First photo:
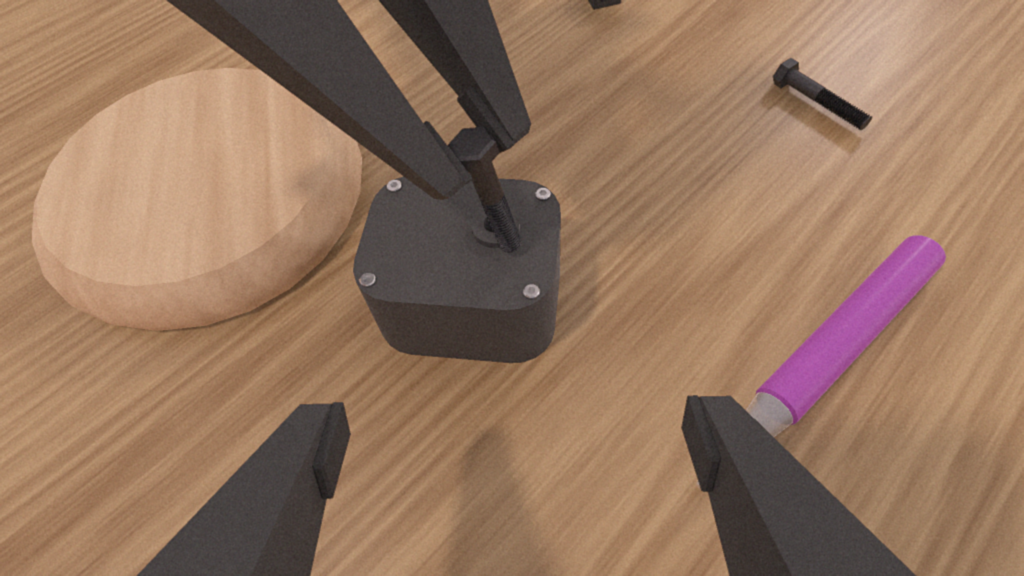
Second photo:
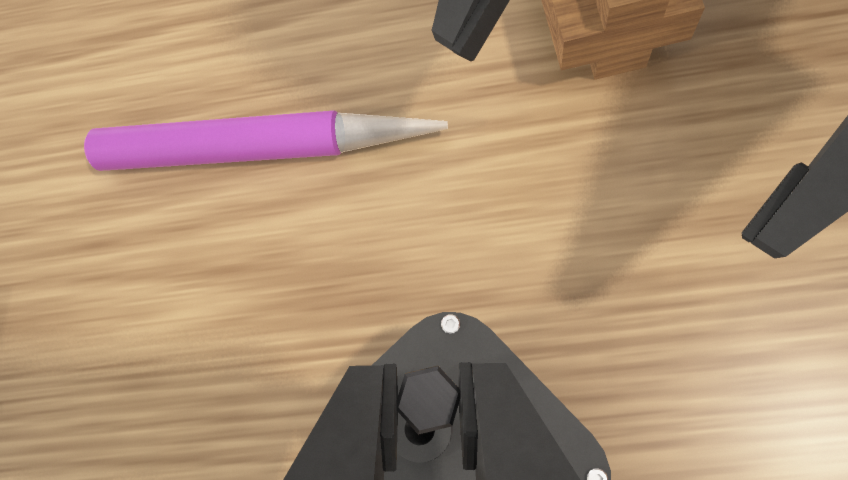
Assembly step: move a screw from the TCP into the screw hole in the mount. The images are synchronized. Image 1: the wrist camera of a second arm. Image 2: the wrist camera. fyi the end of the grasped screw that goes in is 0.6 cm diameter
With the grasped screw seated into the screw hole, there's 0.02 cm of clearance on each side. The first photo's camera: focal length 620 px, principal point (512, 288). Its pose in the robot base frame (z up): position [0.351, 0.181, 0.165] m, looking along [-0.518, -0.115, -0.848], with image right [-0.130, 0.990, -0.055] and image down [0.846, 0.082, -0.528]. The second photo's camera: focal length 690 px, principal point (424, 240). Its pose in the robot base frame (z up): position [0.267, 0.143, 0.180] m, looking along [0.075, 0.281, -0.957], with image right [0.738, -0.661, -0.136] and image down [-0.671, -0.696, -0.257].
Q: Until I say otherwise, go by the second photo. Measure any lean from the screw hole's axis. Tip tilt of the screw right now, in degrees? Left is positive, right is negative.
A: +8°
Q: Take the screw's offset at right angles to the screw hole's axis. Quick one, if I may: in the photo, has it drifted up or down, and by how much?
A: Up, 8.7 mm
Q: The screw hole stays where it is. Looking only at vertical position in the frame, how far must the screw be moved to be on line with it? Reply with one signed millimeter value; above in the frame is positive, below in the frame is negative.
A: -8.7 mm
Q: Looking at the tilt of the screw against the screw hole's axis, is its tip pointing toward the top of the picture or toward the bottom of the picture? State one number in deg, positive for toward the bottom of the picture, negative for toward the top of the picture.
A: -6
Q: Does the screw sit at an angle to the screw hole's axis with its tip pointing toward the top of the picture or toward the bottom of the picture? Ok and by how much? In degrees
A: 6° up
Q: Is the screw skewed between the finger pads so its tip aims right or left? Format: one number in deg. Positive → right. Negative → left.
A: 0
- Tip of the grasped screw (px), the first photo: (510, 243)
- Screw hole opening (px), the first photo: (495, 223)
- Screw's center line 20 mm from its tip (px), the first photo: (491, 194)
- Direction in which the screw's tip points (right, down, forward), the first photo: [0.23, 0.51, 0.83]
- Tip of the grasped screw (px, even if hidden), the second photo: (428, 385)
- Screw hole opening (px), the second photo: (419, 429)
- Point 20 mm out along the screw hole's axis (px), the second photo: (403, 430)
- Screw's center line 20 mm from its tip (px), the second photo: (428, 392)
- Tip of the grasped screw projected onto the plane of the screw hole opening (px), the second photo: (428, 386)
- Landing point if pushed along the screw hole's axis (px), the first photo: (510, 246)
